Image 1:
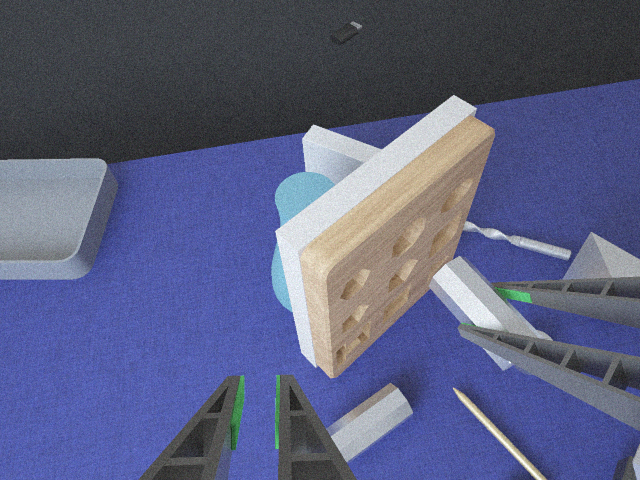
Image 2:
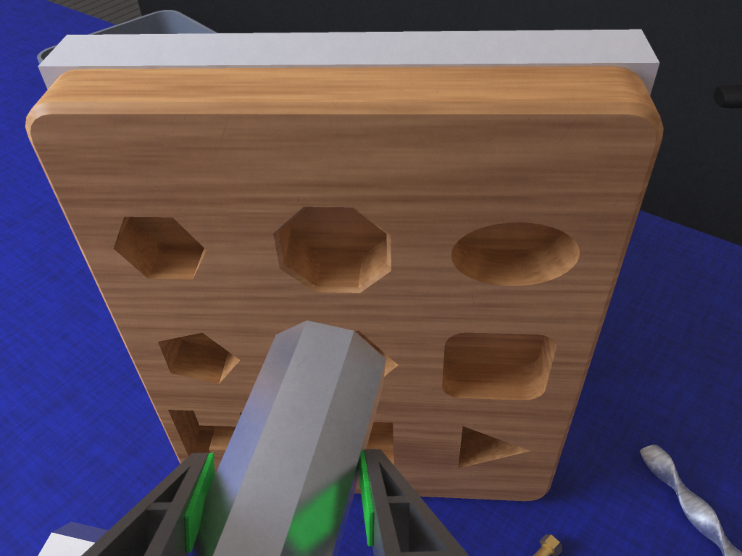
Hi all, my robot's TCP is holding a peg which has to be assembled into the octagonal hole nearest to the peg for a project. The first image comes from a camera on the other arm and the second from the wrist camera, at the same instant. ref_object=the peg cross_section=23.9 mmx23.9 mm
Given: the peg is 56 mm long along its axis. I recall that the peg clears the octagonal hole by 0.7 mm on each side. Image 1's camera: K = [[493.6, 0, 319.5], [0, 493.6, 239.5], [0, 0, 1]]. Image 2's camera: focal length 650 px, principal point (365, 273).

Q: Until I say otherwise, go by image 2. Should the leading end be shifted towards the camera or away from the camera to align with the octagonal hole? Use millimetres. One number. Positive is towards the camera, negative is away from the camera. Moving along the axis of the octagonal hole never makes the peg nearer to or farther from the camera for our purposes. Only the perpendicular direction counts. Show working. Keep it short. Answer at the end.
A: Image 2: leading end at (330, 360), octagonal hole at (333, 252)
Image 1: leading end at (447, 271), octagonal hole at (409, 237)
Let g be the gap along the axis, d the offset away from image 2's camera, and s the offset to the right in image 2
s ≈ 2.9 mm
In image 2 it looks 23.0 mm out along the axis: 0.68 g + 0.73 d - 0.01 s = 23.0
In image 1 it looks 27.7 mm out along the axis: 0.95 g + 0.23 d + 0.2 s = 27.7
Solving: g = 27.0 mm, d = 6.4 mm
Final answer: 6.4
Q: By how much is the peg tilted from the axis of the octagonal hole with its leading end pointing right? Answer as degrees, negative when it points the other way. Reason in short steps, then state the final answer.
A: Leading end at (330, 360)
30 mm back along its center line: (285, 489)
If it were straight, that would be at (312, 491)
The difference has a component of 26.7 px left
At about 5.49 px/mm, that's 26.7 / 5.49 = 4.9 mm
Its tail end leans asin(4.9 / 30) = 9° that way, so its leading end points right
Final answer: 9
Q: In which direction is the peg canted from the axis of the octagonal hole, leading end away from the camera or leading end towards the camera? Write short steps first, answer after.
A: If it were straight, the peg would be seen about 52° from end-on
It's seen about 56° from end-on
Its tail end leans 56 - 52 = 4° away from the camera, so its leading end points towards the camera
Final answer: towards
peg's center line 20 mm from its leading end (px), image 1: (472, 299)
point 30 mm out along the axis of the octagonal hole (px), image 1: (451, 270)
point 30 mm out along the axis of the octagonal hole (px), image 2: (317, 351)
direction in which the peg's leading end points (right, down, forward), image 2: [0.24, -0.70, 0.68]
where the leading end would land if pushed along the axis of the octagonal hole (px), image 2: (342, 273)
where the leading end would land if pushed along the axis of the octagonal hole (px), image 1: (409, 242)
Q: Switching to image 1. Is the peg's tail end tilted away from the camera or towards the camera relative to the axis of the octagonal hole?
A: towards
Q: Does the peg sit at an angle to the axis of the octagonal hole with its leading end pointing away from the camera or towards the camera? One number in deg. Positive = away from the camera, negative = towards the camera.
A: 4
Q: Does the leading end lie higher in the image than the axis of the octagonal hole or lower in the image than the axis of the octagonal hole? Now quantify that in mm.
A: 1.9 mm lower
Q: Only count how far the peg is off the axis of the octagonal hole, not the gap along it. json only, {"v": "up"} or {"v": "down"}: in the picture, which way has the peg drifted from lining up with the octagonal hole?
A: {"v": "down"}
